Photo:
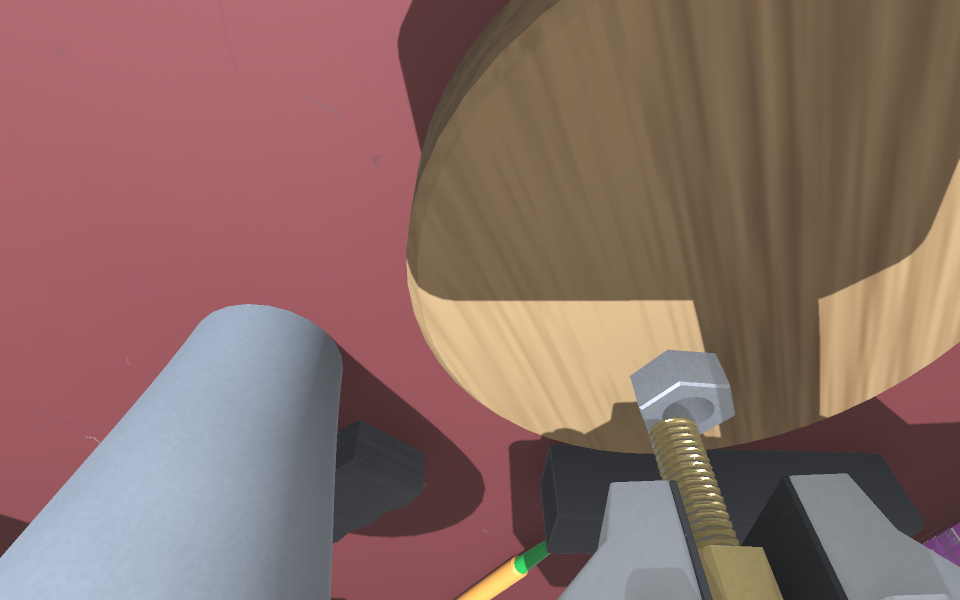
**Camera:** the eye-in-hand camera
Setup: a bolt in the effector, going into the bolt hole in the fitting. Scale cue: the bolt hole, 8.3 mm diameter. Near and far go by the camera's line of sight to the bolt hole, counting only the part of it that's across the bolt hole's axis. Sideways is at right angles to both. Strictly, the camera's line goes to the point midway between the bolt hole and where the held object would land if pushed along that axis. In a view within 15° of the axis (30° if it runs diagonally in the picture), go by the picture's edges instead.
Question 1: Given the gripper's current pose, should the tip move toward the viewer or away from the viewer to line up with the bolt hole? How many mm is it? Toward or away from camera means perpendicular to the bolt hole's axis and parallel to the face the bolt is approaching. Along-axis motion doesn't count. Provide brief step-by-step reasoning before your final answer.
Tip at (672, 429), bolt hole at (688, 412)
Gap along the axis ≈ 0.2 mm
Pushed straight in, it lands at (671, 429)
Its miss has a component of 11.9 px away from the viewer
Scale that way ≈ 3.42 px/mm
Offset = 11.9 / 3.42 = 3.5 mm
=> 3.5 mm toward

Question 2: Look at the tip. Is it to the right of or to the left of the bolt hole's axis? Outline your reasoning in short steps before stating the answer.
Tip at (672, 429), bolt hole at (688, 412)
Gap along the axis ≈ 0.2 mm
Pushed straight in, it lands at (671, 429)
Its miss has a component of 20.7 px to the left
Scale that way ≈ 6.27 px/mm
Offset = 20.7 / 6.27 = 3.3 mm
=> left
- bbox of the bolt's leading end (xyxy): [649, 416, 695, 442]
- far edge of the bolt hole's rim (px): (692, 426)
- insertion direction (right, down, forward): [-0.01, -0.67, 0.75]
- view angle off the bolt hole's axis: 57 degrees
